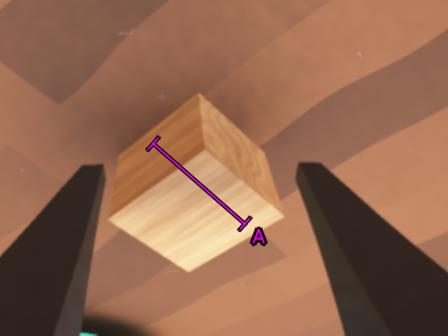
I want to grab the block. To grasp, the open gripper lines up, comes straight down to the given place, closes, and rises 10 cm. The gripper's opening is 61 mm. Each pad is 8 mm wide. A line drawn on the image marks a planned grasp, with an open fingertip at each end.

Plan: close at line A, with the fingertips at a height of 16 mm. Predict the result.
It's held firmly, and lifts cleanly.
